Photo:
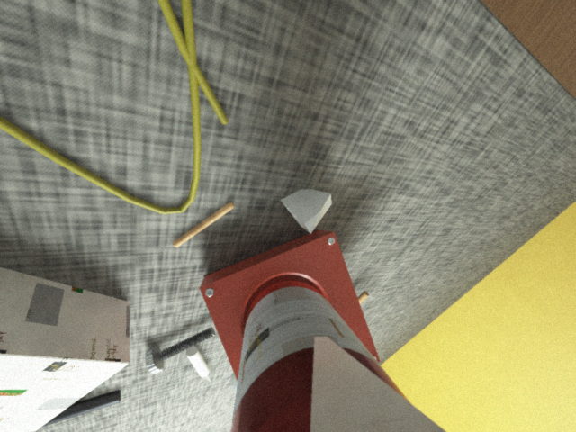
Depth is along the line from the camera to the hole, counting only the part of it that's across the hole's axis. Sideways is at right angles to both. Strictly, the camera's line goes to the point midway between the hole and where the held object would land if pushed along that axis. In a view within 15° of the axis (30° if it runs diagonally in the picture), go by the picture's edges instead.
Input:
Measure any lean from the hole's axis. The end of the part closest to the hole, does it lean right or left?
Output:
It leans right.
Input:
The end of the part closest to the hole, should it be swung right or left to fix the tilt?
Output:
It should be swung left.
